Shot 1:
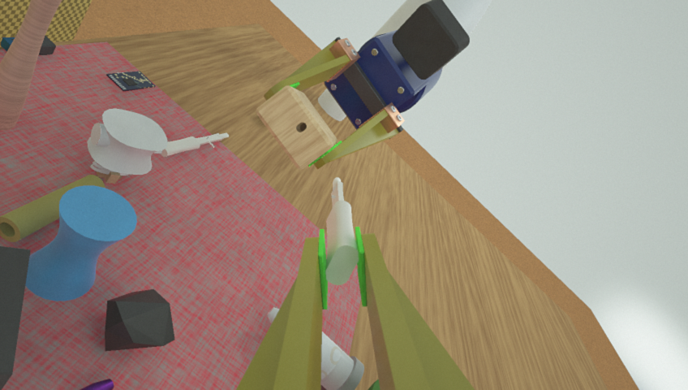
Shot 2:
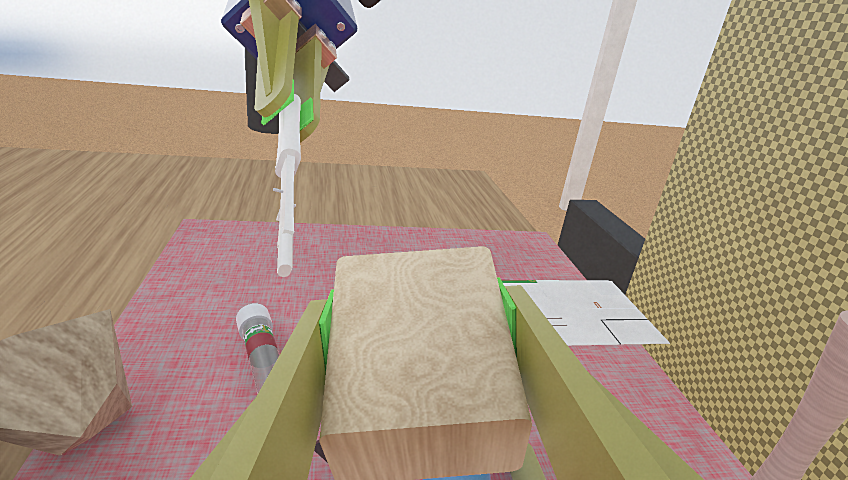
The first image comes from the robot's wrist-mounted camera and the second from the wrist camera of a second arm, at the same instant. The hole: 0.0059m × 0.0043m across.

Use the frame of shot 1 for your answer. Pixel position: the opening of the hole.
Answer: [301, 127]
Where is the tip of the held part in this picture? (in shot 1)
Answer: [336, 181]
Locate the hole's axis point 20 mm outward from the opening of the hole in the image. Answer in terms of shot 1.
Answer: [295, 128]
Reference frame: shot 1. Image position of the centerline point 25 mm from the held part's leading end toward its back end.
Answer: [337, 195]
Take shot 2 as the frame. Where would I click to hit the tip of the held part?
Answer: [284, 270]
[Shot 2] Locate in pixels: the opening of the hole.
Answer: [407, 268]
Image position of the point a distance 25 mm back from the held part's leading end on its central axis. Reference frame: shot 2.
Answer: [286, 213]
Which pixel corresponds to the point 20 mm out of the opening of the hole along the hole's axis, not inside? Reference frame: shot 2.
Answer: [404, 220]
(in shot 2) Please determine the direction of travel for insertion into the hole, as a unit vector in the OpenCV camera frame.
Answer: [0.07, 0.67, -0.74]
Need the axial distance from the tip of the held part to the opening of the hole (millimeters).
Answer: 4.1
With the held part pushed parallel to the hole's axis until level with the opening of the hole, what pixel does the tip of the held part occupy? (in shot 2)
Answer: [282, 281]
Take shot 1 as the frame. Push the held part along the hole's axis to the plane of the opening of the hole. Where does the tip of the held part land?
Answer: [336, 180]
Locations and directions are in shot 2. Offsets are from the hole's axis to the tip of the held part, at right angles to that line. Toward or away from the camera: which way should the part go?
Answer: Toward the camera
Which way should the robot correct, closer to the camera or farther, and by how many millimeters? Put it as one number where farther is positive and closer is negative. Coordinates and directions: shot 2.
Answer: -8.2 mm
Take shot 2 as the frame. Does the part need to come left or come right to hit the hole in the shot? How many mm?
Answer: Right, 32.5 mm
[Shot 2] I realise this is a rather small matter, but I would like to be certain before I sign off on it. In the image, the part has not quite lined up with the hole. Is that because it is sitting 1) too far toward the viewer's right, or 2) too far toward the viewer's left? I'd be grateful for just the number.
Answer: 2
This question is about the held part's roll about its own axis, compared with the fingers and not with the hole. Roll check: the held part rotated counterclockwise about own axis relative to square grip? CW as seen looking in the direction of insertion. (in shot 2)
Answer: No
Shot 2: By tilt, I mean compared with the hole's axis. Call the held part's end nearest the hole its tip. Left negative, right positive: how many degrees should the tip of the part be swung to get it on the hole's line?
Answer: -7°
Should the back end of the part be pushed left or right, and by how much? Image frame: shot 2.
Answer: Right, 7°
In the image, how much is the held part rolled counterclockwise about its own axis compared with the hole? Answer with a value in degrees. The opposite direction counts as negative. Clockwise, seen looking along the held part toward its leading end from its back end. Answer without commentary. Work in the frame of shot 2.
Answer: 28
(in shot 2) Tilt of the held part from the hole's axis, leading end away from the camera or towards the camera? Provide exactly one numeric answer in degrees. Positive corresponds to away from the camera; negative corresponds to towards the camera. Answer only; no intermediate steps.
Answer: -1
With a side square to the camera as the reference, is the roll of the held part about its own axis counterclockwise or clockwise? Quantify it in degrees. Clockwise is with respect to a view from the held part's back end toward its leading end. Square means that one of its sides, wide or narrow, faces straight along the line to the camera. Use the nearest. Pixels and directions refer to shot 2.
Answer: 14° counterclockwise
